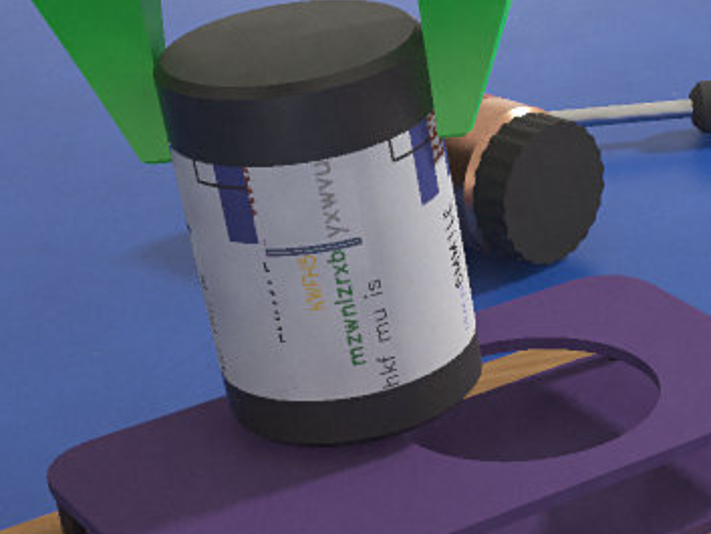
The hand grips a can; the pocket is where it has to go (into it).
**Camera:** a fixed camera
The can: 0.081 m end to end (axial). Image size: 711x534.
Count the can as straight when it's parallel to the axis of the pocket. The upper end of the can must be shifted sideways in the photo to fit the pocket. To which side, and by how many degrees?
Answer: Right, 3°
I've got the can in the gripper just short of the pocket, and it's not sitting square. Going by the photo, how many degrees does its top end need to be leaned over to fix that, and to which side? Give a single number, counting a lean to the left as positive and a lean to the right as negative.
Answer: -3°
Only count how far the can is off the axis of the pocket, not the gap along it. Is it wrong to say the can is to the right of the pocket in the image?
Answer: Yes
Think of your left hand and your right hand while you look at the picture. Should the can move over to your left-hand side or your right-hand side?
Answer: It should move over to the right-hand side.
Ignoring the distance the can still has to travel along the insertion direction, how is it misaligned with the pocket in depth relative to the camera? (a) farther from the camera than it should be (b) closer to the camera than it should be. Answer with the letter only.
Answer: a
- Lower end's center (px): (358, 390)
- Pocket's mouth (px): (525, 396)
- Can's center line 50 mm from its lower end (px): (316, 181)
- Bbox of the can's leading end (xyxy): [240, 337, 473, 446]
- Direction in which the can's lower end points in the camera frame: [0.08, 0.87, 0.49]
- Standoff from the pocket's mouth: 2.5 mm
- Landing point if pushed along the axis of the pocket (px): (359, 400)
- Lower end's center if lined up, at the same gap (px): (524, 386)
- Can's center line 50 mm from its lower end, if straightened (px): (329, 180)
